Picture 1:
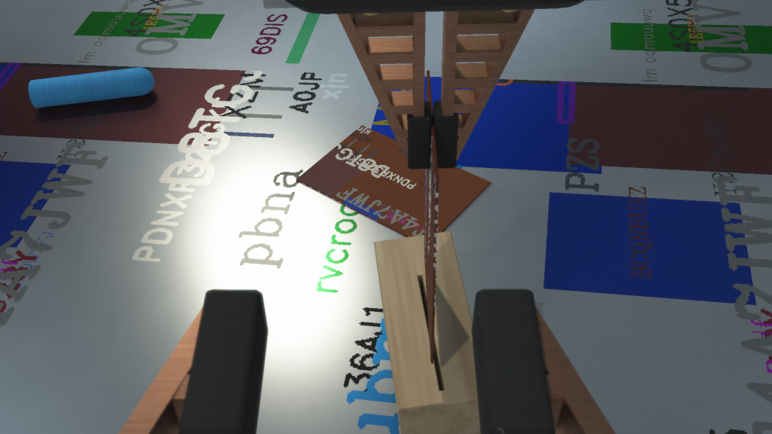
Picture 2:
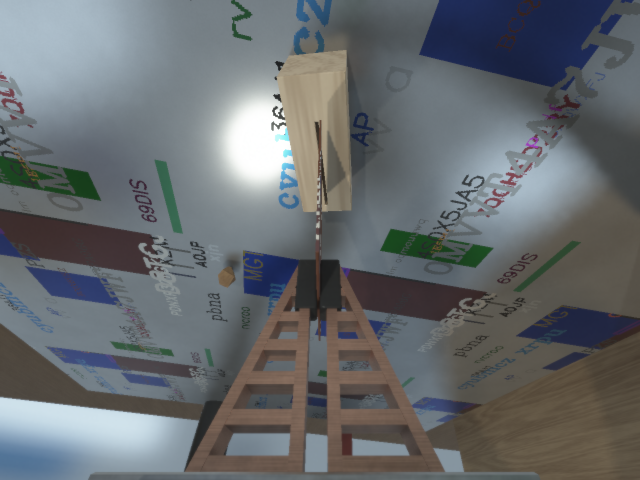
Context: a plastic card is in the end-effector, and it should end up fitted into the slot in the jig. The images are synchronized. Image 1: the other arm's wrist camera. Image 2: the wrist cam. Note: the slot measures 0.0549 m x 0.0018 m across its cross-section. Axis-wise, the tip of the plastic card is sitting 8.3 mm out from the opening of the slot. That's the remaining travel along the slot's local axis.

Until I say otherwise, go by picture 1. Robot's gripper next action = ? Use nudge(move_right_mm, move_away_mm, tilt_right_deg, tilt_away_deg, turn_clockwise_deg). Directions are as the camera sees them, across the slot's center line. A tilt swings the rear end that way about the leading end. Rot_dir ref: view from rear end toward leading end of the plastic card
nudge(0.1, -5.0, -4, 0, -6)
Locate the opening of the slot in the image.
(430, 329)
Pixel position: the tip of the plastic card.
(428, 304)
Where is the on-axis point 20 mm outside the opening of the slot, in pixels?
(427, 294)
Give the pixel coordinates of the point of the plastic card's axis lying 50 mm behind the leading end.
(430, 207)
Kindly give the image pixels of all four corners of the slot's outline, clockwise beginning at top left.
(417, 276), (422, 276), (444, 388), (439, 389)
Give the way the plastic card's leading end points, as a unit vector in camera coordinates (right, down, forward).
[0.02, 0.72, 0.70]
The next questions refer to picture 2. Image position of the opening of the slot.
(322, 168)
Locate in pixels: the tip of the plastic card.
(320, 168)
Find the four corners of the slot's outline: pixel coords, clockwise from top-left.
(314, 123), (318, 123), (327, 204), (325, 204)
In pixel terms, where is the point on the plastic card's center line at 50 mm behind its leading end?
(319, 231)
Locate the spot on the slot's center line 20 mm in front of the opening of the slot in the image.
(319, 188)
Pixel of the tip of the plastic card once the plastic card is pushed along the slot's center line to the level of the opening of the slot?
(321, 160)
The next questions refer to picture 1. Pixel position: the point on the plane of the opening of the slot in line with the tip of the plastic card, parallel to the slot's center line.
(429, 318)
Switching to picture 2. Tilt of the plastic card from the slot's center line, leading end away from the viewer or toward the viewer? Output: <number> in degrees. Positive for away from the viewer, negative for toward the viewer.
+0.6
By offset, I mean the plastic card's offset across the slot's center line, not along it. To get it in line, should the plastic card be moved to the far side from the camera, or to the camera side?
To the far side from the camera, 4.9 mm.
